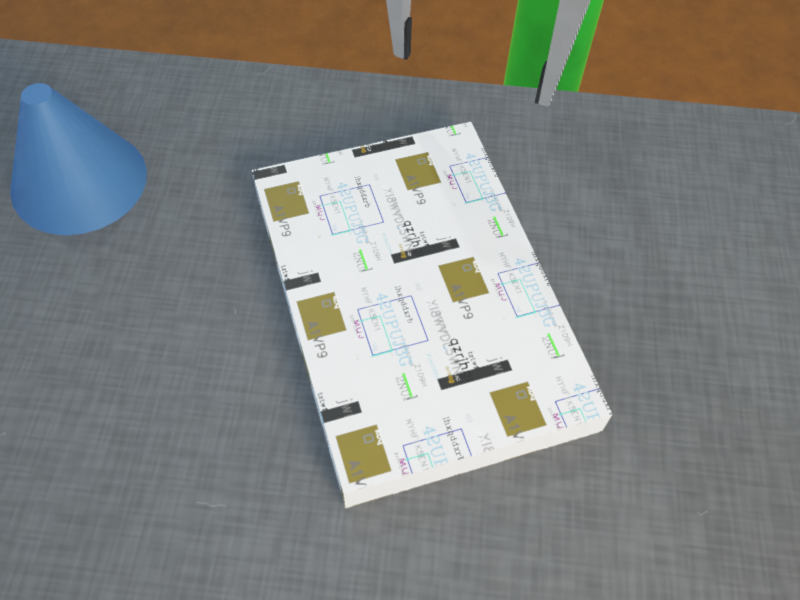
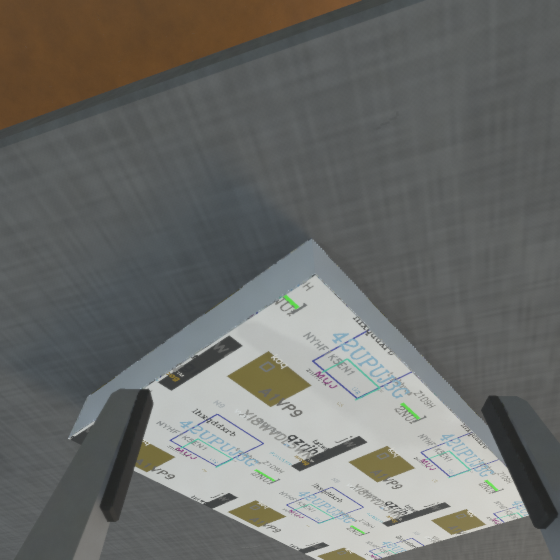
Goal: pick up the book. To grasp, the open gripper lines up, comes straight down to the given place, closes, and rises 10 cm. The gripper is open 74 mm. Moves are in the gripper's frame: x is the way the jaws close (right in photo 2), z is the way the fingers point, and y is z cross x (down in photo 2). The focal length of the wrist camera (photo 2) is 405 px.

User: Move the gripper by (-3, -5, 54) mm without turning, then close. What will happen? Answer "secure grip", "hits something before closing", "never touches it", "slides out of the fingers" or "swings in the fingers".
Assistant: slides out of the fingers
